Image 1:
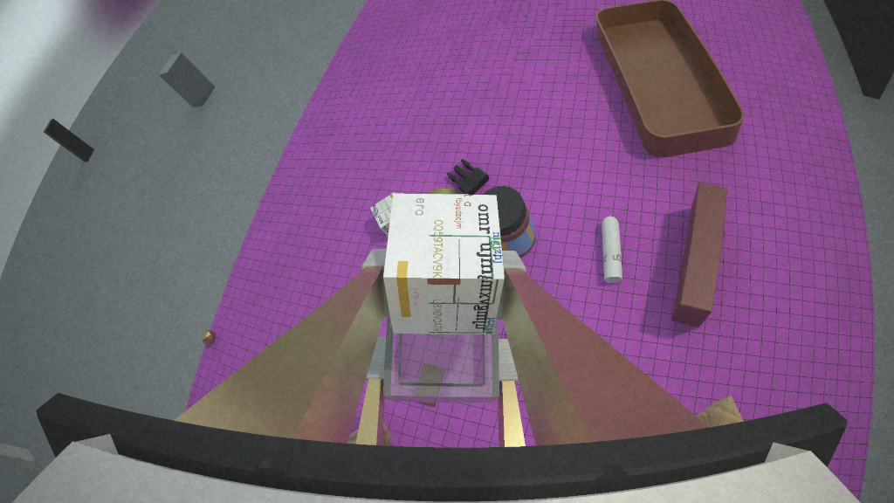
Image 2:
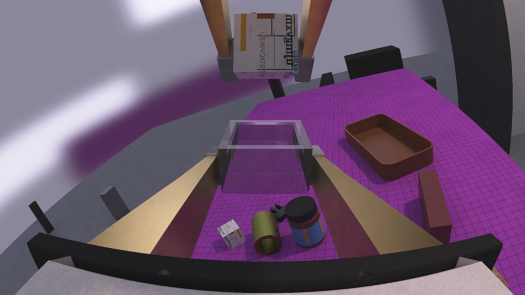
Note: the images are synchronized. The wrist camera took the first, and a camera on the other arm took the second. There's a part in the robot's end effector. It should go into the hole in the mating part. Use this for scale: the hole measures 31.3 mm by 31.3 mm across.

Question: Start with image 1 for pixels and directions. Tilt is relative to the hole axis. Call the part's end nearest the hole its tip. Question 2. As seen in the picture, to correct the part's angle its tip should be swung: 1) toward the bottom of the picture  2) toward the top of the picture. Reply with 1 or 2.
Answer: 2
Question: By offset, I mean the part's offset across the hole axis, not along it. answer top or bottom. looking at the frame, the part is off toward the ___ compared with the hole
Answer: top
